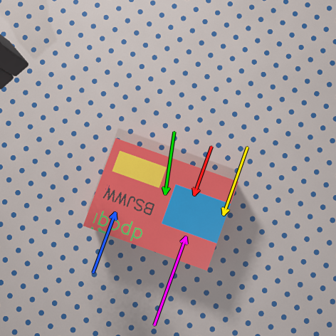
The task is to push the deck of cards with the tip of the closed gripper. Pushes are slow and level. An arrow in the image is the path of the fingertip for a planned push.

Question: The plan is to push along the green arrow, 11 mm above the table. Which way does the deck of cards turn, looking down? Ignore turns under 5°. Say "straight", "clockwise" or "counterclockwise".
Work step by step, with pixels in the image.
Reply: The push goes from (174, 132) to (165, 193).
In the image, it goes mostly down.
The center of mass is at (163, 203).
The push's line passes through the center of mass.
Pushing down, through the center of mass, slides it with almost no turn.
Answer: straight
